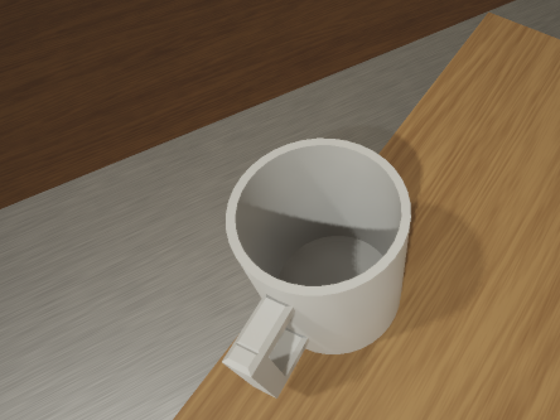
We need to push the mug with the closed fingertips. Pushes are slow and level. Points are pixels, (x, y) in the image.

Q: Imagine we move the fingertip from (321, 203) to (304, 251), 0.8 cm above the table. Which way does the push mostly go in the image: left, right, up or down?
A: down

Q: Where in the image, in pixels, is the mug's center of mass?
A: (323, 273)

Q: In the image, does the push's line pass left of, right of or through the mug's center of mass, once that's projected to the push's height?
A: Left of it

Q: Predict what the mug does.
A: It slides, and turns counterclockwise by about 15° (seen from above).
